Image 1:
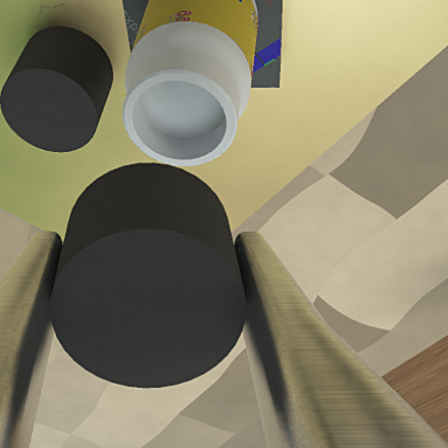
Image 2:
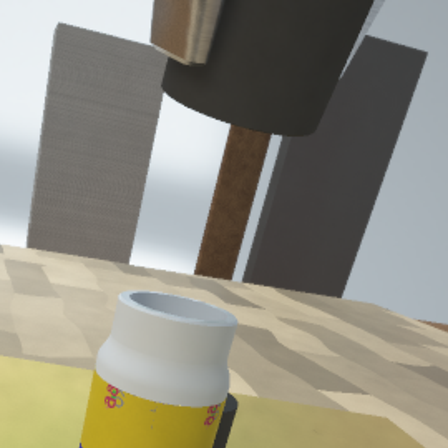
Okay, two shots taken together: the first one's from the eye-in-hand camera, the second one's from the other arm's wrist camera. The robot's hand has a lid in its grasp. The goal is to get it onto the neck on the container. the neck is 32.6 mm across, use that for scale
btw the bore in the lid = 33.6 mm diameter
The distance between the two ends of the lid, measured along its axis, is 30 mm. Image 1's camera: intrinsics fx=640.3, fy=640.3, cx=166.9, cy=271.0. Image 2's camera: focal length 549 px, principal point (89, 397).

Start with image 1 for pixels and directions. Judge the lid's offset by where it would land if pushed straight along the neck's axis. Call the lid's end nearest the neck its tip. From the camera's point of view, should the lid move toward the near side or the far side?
Toward the far side.
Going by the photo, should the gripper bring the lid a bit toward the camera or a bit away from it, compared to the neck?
A bit away from the camera, 3 mm.
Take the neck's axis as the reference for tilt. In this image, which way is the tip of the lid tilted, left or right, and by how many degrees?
Left, 6 degrees
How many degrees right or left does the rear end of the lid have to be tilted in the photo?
6° left.
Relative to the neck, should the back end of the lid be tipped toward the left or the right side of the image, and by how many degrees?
Toward the left side, 6 degrees
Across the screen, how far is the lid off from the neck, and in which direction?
1 mm to the left
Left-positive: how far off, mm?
1 mm
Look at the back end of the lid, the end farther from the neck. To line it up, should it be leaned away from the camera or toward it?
Away
